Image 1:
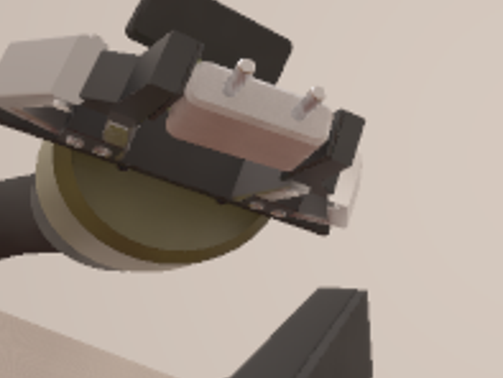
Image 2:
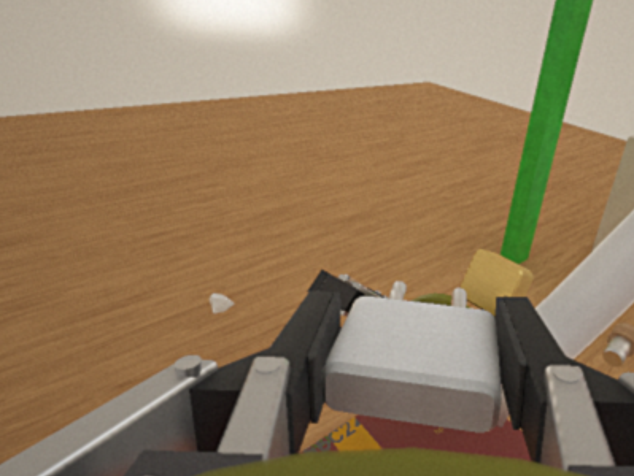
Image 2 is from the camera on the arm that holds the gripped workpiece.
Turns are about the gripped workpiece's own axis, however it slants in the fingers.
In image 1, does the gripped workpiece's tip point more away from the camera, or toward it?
Toward
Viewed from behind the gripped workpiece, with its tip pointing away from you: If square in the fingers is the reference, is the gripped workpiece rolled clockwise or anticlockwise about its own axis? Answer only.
Clockwise
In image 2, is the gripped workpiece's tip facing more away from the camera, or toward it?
Away
